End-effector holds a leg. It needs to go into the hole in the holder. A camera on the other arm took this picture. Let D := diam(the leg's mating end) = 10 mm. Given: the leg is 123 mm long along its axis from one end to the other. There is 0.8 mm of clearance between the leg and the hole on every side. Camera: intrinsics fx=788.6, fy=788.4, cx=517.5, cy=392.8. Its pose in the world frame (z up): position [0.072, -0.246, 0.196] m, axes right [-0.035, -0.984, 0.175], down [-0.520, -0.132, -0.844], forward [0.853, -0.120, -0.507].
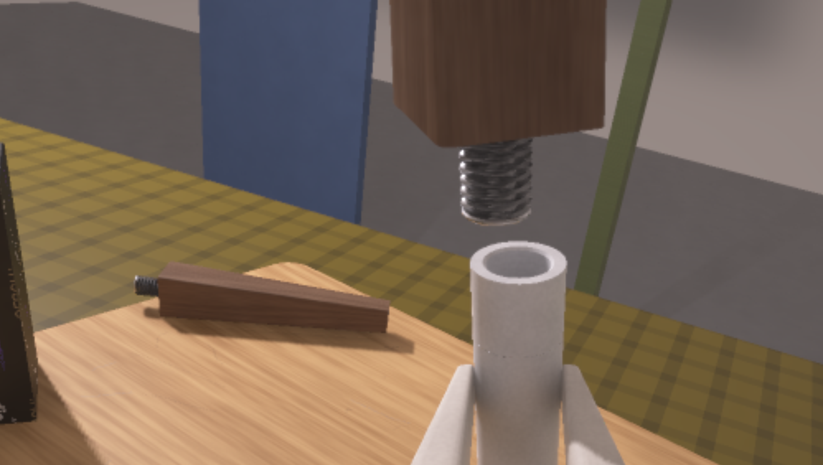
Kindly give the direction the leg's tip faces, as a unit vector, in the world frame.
[0.07, -0.17, -0.98]
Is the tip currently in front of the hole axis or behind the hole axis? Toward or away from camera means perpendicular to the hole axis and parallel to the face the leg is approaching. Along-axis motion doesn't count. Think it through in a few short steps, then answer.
Tip at (496, 212), hole at (518, 261)
Gap along the axis ≈ 17.9 mm
Pushed straight in, it lands at (497, 325)
Its miss has a component of 63.2 px toward the viewer
Scale that way ≈ 2.9 px/mm
Offset = 63.2 / 2.9 = 21.8 mm
So: in front
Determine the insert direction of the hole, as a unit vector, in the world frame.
[0.07, -0.17, -0.98]
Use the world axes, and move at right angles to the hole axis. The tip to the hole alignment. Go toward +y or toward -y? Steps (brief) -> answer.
Move to the right ≈ 3.4 mm, along [-0.02, -0.98, 0.17]
Move away from the viewer ≈ 21.8 mm, along [1.00, -0.01, 0.07]
y: 3.4 × -0.98 + 21.8 × -0.01 = -3.6 mm
So: -y
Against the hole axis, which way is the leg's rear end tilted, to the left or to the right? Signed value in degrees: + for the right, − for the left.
0
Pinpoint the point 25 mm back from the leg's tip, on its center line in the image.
(493, 15)
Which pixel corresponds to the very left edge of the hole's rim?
(485, 261)
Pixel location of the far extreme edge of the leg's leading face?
(496, 199)
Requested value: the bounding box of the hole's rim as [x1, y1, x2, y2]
[485, 247, 551, 276]
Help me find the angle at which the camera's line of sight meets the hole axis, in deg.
64°
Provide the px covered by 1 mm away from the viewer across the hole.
2.5
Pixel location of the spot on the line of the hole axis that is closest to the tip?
(518, 159)
